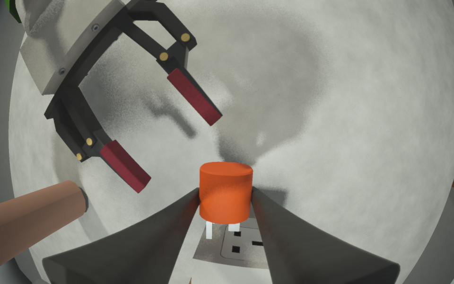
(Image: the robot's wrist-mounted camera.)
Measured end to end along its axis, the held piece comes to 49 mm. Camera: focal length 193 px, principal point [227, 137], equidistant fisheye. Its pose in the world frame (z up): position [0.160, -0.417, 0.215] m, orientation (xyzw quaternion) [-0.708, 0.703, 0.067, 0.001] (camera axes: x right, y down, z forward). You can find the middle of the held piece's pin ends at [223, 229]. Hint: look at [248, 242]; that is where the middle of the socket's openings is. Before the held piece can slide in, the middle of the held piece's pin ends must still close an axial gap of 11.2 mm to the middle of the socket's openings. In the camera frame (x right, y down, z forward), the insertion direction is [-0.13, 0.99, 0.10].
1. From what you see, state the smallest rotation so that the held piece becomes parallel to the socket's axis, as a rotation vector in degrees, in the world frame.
[0, -1, -5]
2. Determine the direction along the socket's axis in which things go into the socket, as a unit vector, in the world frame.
[-0.99, 0.12, 0.00]
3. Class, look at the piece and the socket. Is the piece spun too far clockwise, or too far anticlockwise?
anticlockwise
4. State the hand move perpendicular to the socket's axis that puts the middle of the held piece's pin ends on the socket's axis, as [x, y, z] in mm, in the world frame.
[-2.6, -20.8, -3.5]
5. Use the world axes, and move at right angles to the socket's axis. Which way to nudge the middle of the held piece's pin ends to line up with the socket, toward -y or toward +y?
-y
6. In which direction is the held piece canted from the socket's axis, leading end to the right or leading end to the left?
right
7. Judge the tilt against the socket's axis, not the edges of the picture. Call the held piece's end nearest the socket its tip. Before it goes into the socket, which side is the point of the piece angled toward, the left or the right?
It's angled toward the right.
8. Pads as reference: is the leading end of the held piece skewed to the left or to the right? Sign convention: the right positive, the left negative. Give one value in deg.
-5
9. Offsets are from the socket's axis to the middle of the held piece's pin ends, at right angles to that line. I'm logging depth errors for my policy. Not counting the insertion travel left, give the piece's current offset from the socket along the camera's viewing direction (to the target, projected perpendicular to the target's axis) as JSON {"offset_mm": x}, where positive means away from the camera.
{"offset_mm": -4.5}
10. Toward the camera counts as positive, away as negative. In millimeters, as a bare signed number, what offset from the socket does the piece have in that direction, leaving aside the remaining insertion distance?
4.5
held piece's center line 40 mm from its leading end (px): [225, 180]
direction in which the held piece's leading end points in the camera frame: [-0.05, 1.00, 0.07]
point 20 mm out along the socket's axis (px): [253, 221]
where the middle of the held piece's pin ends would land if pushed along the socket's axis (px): [221, 241]
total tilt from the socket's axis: 5°
